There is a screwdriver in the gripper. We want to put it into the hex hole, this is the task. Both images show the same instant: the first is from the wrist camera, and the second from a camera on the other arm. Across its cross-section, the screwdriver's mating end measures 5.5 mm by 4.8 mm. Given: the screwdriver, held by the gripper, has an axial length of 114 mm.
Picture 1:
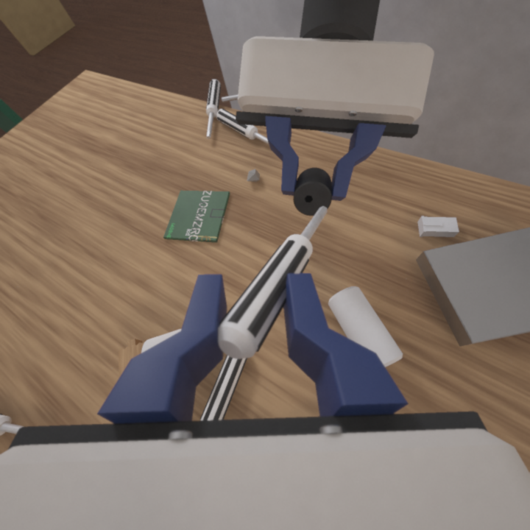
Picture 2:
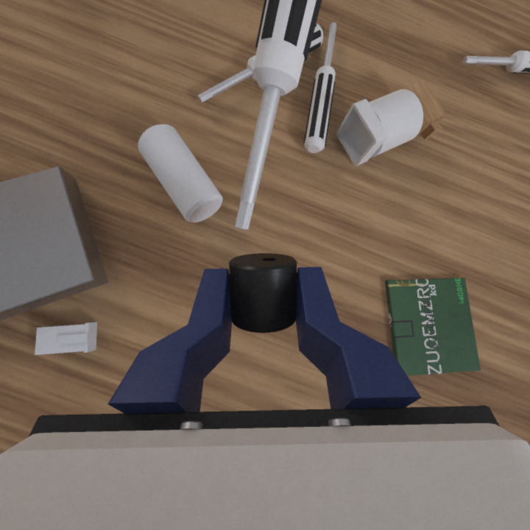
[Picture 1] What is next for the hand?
Swing the screwdriver's back end 15° right and 6° away from the camera, pivoting on its tip. Roll it 20° counterclockwise, as seen from its back end. Shift the screwdriver 10 mm left and 1 mm toward the camera. Then guide it straight in.
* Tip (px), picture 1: (323, 209)
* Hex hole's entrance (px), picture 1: (308, 199)
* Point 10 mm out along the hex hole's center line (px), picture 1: (307, 206)
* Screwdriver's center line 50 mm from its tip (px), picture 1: (297, 248)
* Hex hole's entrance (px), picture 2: (269, 259)
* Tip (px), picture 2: (241, 228)
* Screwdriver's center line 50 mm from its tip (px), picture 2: (276, 73)
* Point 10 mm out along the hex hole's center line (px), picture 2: (268, 233)
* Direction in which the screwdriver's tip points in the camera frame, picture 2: [-0.25, 0.92, 0.30]
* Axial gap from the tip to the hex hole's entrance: 12 mm
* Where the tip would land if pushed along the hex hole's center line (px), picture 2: (242, 259)
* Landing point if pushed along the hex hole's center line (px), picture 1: (323, 200)
